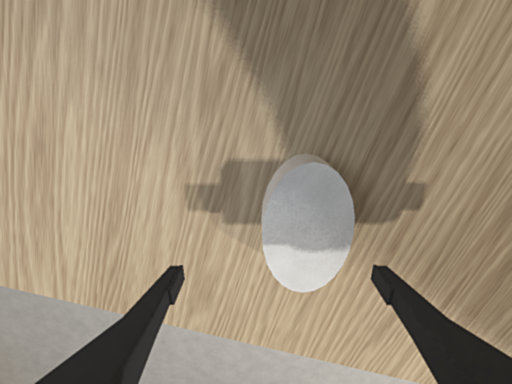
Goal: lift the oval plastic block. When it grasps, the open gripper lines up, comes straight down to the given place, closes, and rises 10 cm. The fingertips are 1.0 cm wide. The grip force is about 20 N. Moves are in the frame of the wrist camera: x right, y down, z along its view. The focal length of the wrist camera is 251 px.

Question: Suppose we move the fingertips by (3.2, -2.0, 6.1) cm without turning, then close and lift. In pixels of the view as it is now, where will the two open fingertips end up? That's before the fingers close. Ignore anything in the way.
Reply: (244, 223) and (376, 223)

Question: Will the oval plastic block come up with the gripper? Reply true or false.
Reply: true
